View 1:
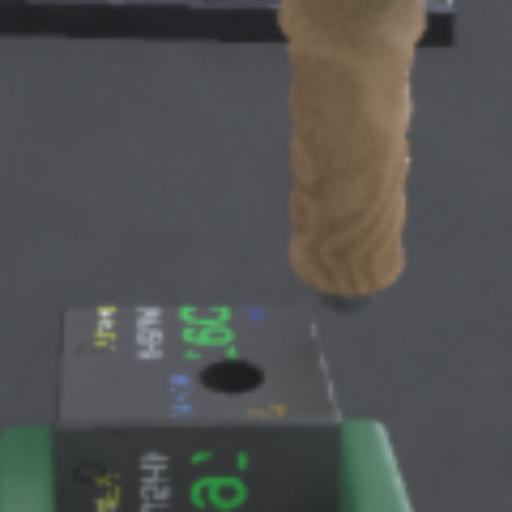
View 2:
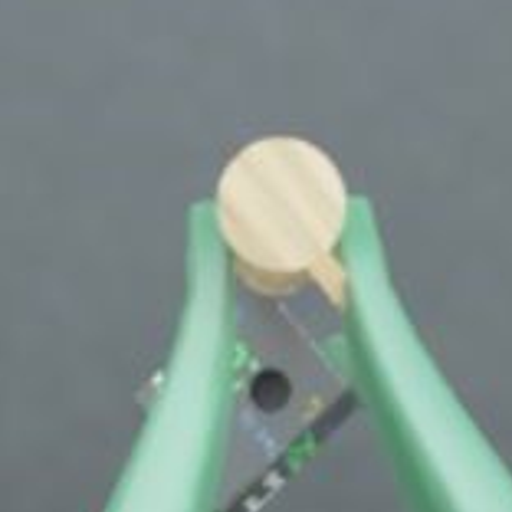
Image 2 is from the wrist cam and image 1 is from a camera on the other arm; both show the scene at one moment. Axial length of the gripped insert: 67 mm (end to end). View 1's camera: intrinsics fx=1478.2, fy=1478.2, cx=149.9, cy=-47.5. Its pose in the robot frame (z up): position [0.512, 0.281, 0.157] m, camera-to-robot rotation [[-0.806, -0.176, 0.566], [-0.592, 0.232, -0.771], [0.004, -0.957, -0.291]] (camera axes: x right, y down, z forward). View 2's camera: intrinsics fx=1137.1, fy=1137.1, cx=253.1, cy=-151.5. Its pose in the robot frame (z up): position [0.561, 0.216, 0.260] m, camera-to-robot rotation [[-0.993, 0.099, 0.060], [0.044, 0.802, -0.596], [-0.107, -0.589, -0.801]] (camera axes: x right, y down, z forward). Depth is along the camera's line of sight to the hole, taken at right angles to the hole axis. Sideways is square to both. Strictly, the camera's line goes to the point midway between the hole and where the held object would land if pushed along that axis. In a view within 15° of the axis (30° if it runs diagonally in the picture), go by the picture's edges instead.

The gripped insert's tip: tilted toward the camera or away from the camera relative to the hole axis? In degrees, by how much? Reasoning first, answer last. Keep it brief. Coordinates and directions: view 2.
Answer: If it were straight, the gripped insert would be seen about 19° from end-on
It's seen about 5° from end-on
Its back end leans 19 - 5 = 14° toward the camera, so its tip points away from the camera
=> Away, 14 deg
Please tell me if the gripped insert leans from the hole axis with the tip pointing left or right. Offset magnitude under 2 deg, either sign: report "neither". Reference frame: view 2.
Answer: neither
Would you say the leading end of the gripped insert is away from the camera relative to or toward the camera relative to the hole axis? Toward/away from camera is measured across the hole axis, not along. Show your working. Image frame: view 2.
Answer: View 2: tip at (273, 258), hole at (269, 389)
View 1: tip at (345, 294), hole at (231, 375)
Let g be the gap along the axis, d the offset away from view 2's camera, and s the offset to the right in view 2
s ≈ 8.1 mm
In view 2 it looks 15.6 mm out along the axis: 0.24 g + 0.97 d - 0.09 s = 15.6
In view 1 it looks 8.3 mm out along the axis: 0.86 g + 0.51 d - 0.11 s = 8.3
Solving: g = 0.8 mm, d = 16.6 mm
=> Away
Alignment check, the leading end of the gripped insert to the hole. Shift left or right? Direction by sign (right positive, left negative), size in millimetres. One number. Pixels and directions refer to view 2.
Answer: -8.1
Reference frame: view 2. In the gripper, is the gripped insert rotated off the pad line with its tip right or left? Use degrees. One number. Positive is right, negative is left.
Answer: 2
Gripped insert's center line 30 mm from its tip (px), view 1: (351, 48)
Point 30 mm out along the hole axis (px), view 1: (236, 70)
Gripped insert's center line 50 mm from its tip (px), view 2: (278, 221)
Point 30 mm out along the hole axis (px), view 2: (241, 334)
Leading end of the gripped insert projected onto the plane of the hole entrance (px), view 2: (274, 260)
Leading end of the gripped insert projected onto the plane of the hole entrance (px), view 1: (344, 301)
